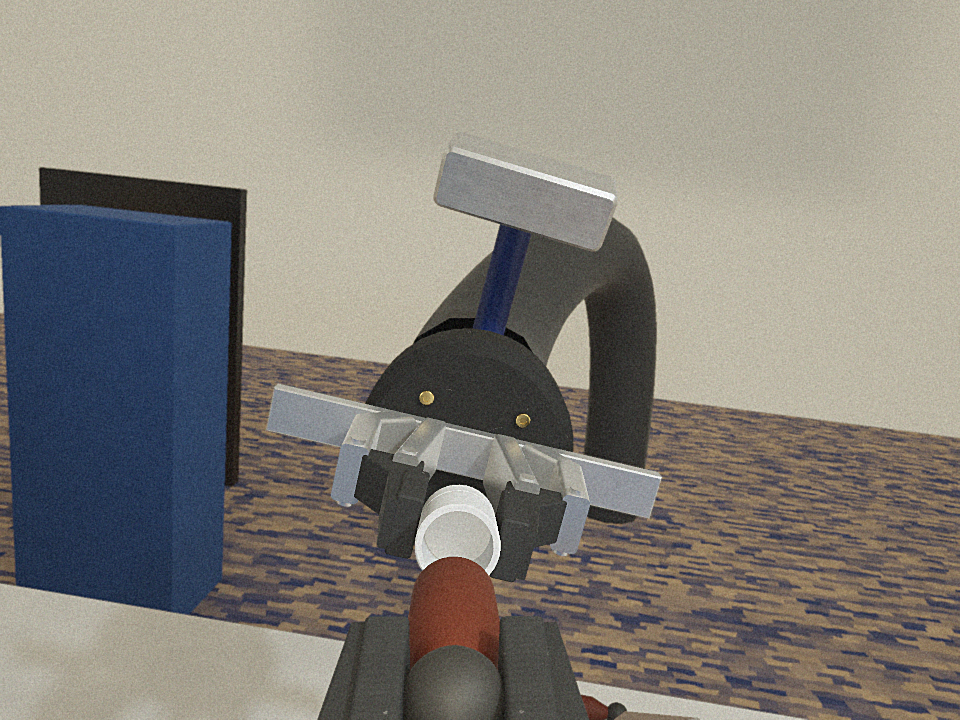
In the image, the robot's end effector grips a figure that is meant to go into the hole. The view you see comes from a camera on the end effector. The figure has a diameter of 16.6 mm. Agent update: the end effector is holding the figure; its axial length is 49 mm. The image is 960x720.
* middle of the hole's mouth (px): (457, 546)
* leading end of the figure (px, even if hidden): (453, 596)
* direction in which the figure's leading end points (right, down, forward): [-0.04, -0.03, 1.00]
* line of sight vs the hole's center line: 16°
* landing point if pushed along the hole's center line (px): (454, 557)

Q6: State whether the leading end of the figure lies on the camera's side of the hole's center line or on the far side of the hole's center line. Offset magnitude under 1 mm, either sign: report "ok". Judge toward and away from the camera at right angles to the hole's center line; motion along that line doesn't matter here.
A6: far side
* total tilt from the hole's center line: 0°
